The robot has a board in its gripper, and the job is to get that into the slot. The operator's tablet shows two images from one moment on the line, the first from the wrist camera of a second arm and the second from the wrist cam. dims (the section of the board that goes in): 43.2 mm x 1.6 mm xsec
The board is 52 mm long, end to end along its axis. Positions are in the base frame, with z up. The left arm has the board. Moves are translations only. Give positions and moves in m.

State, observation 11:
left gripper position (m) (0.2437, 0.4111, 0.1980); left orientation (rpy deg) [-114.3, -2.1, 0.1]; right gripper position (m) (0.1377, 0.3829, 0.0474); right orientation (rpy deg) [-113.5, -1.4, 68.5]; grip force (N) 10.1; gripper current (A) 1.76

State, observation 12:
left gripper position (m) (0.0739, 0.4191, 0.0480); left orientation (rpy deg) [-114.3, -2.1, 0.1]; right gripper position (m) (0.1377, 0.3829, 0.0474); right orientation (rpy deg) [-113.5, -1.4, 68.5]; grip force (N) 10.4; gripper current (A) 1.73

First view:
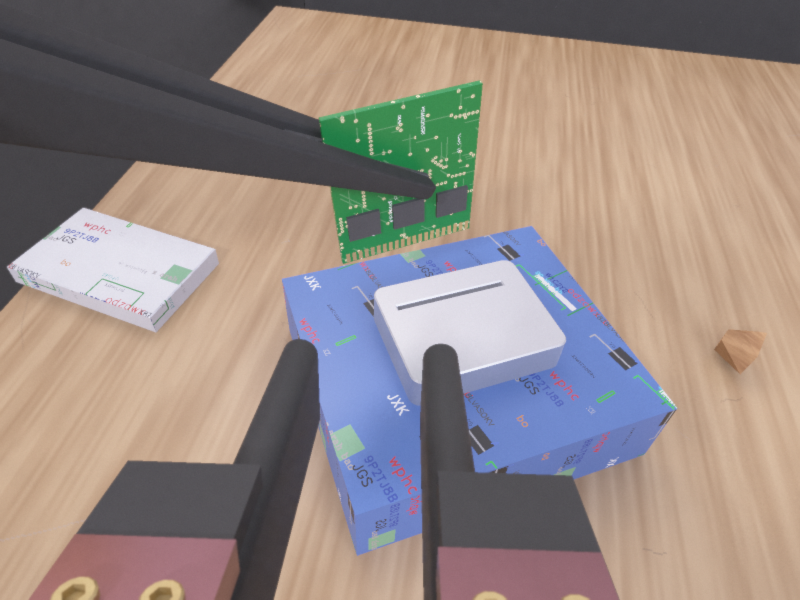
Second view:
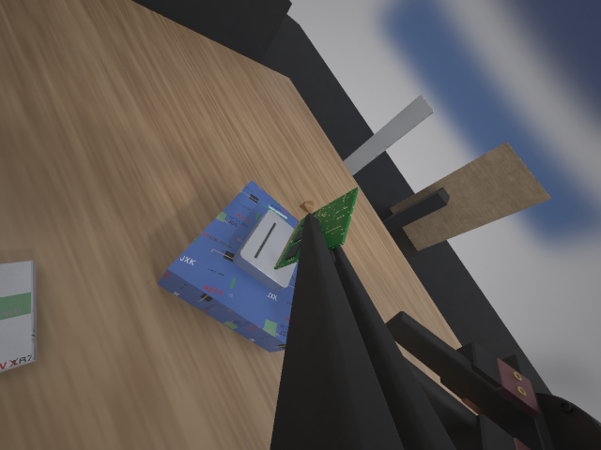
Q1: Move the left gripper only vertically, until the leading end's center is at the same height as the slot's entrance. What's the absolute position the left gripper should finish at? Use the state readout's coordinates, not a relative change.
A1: (0.0739, 0.4191, 0.0124)

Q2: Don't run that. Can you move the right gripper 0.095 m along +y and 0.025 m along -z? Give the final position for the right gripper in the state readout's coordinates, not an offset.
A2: (0.1377, 0.4779, 0.0224)

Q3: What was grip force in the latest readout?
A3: 10.4 N

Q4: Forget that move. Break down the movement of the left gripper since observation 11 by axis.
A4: (-0.1698, 0.0080, -0.1500)
